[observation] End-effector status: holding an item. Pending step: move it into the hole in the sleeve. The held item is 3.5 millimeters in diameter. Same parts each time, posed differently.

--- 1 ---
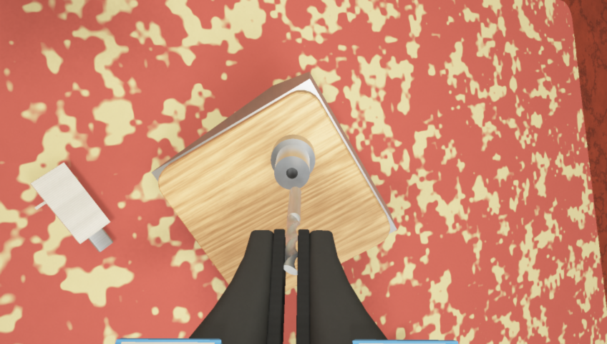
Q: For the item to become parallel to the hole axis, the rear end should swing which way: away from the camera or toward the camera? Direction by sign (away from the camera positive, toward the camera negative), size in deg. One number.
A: 3.3
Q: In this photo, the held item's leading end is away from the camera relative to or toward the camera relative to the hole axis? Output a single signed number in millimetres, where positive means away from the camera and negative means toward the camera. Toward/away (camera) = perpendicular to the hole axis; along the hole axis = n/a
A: 0.8
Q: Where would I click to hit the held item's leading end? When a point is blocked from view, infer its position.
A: (295, 191)
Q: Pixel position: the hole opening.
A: (292, 173)
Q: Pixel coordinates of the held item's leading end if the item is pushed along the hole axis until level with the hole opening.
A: (296, 175)

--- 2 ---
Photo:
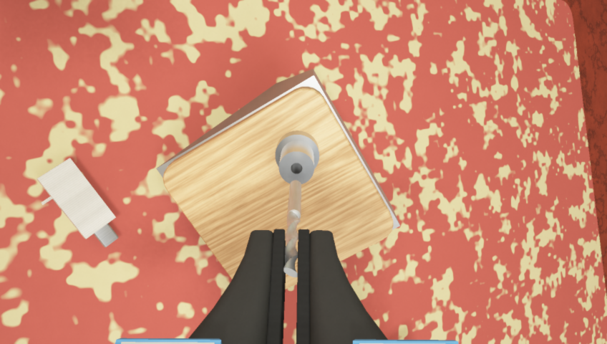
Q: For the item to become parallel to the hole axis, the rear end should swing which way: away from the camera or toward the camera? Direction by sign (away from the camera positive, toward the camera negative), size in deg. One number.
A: 0.0
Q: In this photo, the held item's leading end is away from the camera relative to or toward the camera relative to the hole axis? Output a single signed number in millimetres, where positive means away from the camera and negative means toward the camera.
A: 0.0
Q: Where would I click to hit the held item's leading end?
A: (295, 185)
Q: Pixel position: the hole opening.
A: (296, 168)
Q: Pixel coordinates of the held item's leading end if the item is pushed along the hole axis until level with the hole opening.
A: (296, 168)

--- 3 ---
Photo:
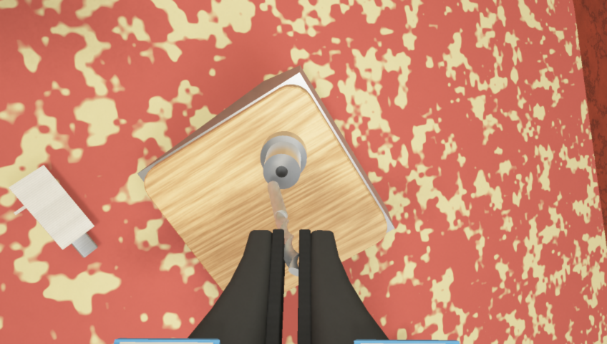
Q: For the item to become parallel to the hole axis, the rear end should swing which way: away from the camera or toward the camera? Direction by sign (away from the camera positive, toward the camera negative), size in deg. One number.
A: 2.1
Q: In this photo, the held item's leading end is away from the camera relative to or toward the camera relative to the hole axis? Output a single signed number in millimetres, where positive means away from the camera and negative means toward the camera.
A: 2.3
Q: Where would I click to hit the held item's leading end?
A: (272, 186)
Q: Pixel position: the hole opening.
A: (281, 171)
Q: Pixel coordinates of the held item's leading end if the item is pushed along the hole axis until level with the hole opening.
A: (274, 177)

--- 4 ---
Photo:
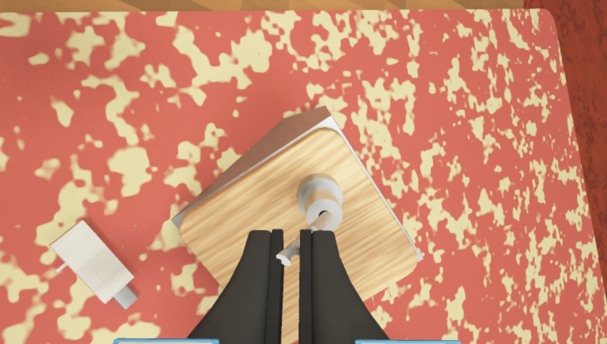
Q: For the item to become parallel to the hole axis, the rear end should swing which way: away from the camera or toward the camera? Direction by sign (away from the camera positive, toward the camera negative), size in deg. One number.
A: 17.9
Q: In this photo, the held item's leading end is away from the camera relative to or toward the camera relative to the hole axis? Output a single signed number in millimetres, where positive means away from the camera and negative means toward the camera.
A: -3.1
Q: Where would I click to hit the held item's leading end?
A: (327, 217)
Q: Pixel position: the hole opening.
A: (324, 215)
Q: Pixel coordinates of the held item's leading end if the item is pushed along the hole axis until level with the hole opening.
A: (324, 206)

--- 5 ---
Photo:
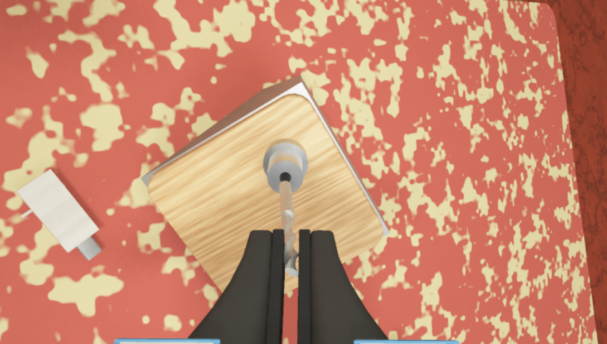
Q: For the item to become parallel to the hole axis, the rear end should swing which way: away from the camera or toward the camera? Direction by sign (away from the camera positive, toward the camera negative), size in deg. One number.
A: 0.2
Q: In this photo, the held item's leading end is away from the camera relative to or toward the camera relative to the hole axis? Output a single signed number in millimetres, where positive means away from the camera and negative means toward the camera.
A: -1.6
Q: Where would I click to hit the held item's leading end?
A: (285, 185)
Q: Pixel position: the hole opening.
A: (285, 177)
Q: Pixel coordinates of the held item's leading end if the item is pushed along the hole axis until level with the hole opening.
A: (285, 172)

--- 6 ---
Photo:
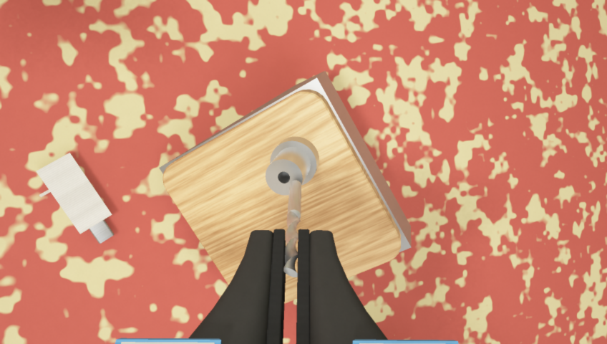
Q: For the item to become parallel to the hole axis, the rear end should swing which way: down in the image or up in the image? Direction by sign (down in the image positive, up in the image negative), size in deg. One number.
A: -0.1
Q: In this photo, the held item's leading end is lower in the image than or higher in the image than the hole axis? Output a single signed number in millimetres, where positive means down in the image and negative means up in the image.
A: 1.2
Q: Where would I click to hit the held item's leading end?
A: (295, 185)
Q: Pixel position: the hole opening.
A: (283, 177)
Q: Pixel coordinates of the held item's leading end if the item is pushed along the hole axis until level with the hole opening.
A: (297, 182)

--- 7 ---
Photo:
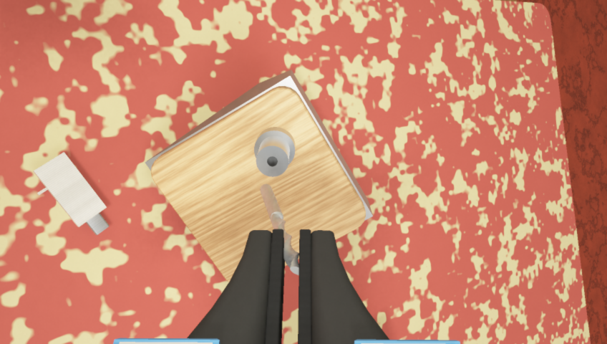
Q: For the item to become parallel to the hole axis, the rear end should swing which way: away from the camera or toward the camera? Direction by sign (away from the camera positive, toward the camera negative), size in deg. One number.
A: 3.9
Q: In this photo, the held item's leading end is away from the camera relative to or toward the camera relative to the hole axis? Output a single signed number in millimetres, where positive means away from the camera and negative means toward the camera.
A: -1.2
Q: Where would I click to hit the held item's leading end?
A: (265, 189)
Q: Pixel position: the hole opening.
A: (272, 161)
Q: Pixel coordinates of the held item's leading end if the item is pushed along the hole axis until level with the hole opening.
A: (272, 158)

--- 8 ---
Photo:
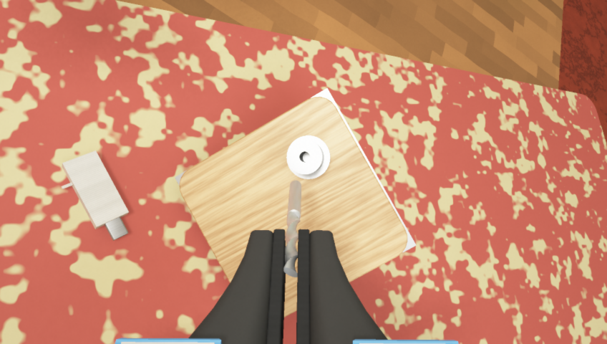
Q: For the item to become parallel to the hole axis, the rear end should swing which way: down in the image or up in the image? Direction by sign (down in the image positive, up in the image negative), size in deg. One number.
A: -18.5
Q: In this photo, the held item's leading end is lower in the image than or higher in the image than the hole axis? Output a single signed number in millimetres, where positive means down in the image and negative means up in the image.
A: 8.6
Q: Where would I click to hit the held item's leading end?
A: (295, 185)
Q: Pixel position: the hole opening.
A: (304, 156)
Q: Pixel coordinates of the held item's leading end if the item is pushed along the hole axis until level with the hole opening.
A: (302, 182)
